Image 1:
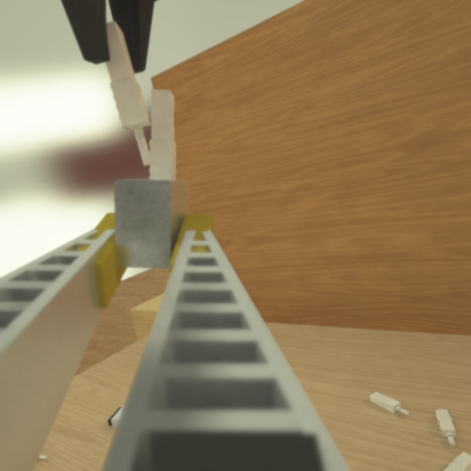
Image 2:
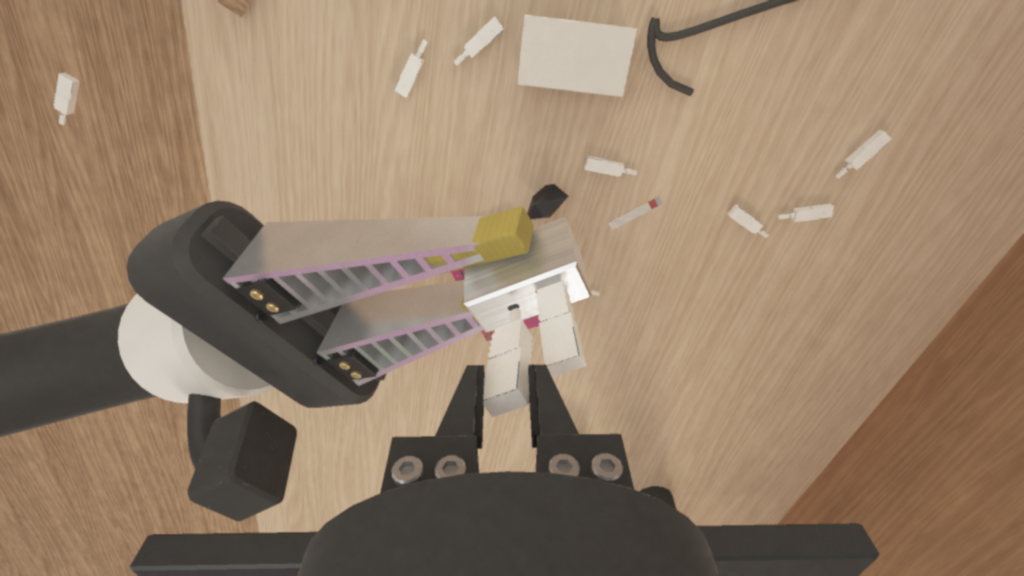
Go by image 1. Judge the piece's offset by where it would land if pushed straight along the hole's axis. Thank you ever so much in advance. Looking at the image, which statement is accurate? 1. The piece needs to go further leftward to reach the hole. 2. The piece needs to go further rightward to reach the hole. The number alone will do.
2

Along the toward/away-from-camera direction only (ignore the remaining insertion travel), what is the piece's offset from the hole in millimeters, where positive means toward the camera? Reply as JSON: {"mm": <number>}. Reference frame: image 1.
{"mm": -1.8}

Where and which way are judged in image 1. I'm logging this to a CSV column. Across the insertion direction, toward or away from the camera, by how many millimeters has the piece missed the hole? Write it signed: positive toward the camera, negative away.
-1.8

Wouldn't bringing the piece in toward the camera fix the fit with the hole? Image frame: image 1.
Yes

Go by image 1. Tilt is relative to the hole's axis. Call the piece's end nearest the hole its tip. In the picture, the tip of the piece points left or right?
right

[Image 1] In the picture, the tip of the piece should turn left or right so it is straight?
left

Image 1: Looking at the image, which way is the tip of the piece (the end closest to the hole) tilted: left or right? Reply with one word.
right
